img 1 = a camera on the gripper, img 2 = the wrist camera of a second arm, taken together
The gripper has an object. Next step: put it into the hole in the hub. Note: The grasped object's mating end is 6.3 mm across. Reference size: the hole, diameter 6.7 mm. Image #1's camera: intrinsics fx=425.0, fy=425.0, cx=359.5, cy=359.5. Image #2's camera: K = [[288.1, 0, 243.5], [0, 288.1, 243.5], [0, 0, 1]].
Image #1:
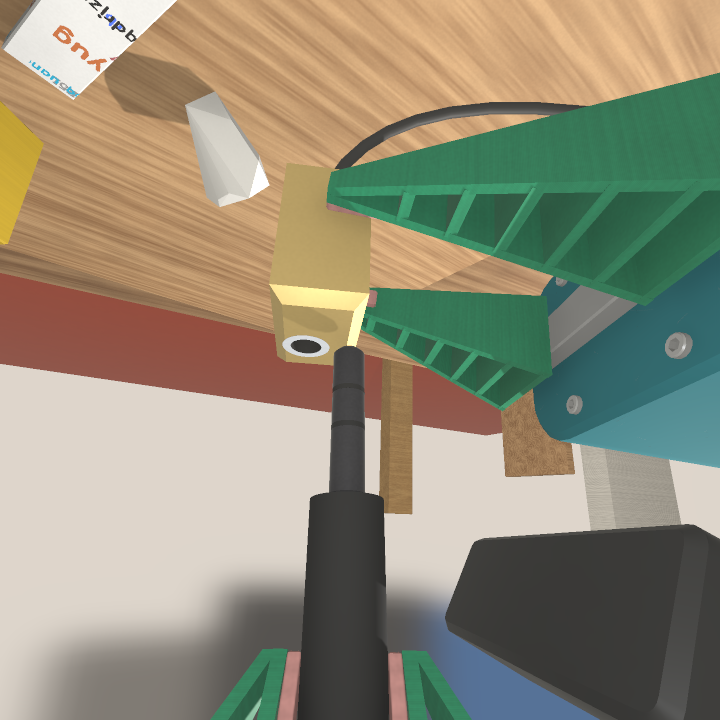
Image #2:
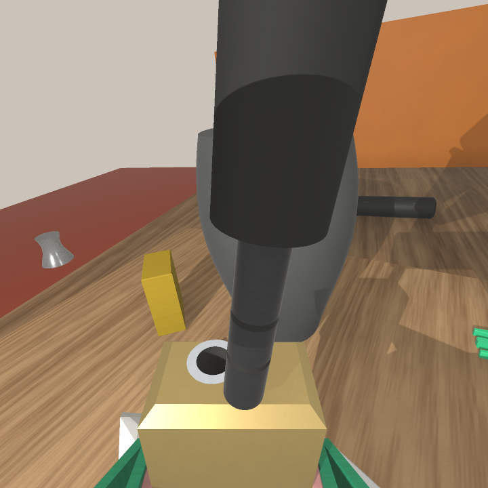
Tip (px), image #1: [349, 351]
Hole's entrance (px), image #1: [306, 346]
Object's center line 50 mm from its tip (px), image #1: [344, 637]
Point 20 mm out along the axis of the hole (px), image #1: [297, 435]
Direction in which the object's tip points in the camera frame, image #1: [0.00, -0.87, 0.49]
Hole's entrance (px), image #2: [214, 360]
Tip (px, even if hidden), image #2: [243, 394]
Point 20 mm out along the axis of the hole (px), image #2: [210, 270]
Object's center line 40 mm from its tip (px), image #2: [283, 120]
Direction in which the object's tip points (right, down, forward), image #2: [-0.09, 0.88, 0.47]
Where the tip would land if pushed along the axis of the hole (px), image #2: [242, 405]
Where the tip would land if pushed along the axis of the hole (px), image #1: [349, 338]
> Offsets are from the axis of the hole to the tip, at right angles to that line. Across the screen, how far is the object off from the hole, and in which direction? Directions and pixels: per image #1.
9.3 mm to the right
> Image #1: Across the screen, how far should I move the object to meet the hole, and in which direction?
9.3 mm to the left
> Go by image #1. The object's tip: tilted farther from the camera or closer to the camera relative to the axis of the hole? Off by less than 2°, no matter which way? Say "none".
Farther
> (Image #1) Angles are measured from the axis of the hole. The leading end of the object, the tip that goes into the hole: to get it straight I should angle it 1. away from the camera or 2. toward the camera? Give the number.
2
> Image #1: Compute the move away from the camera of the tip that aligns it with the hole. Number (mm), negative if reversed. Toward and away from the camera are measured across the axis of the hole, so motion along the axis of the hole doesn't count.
5.2
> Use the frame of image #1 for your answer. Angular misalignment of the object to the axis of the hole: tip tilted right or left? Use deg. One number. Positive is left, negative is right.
1
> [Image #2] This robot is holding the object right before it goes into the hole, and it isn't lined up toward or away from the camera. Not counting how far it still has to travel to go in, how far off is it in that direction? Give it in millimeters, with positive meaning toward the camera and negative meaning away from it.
+9.4 mm
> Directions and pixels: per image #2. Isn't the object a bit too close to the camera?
Yes
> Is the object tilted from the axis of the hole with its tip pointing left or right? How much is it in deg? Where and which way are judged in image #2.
Left, 4°
